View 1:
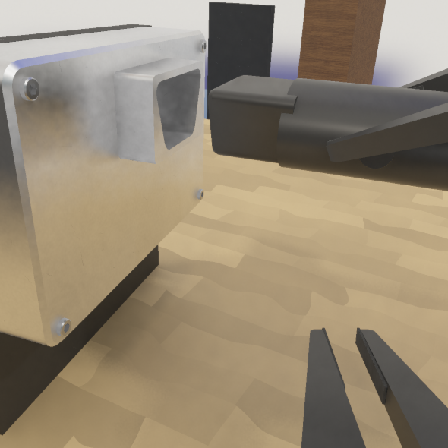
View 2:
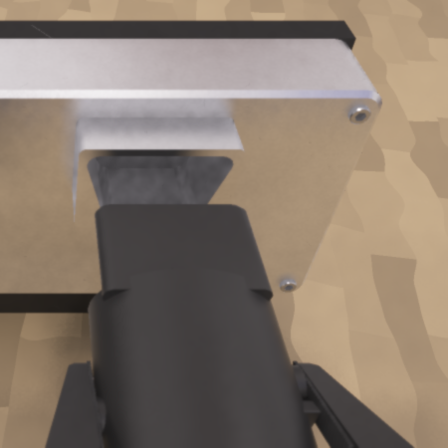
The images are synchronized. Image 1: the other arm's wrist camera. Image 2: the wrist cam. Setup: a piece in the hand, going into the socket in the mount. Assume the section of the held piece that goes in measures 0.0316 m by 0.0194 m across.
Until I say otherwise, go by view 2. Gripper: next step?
It's lined up and straight, so guide it straight in.
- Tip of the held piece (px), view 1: (225, 114)
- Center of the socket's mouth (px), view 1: (180, 109)
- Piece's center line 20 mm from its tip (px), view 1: (291, 122)
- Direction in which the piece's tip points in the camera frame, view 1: [-0.95, -0.18, 0.27]
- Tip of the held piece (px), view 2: (164, 234)
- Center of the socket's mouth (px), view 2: (155, 190)
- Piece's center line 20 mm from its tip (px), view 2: (178, 308)
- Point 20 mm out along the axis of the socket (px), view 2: (168, 254)
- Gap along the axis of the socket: 14.3 mm
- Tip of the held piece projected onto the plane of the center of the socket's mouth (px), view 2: (155, 190)
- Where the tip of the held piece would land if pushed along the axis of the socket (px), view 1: (180, 109)

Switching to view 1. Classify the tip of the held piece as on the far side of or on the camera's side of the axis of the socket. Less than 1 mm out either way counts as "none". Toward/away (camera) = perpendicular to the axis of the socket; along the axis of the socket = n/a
none

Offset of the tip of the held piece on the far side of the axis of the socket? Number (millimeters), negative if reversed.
0.0
